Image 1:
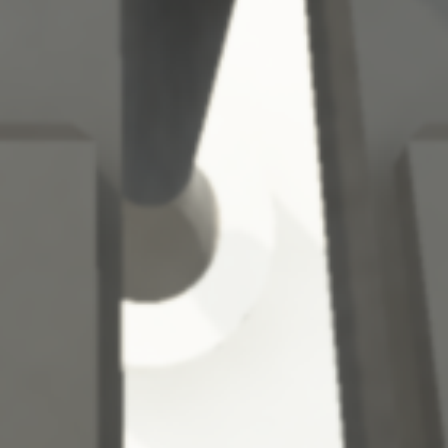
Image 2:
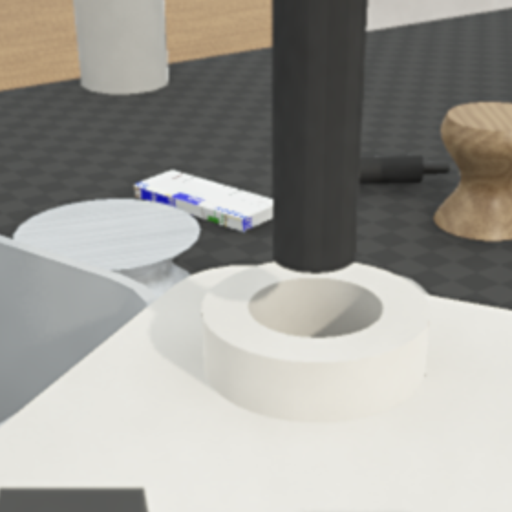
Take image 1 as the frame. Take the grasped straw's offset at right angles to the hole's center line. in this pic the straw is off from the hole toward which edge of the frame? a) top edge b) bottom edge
a
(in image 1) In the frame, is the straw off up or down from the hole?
up
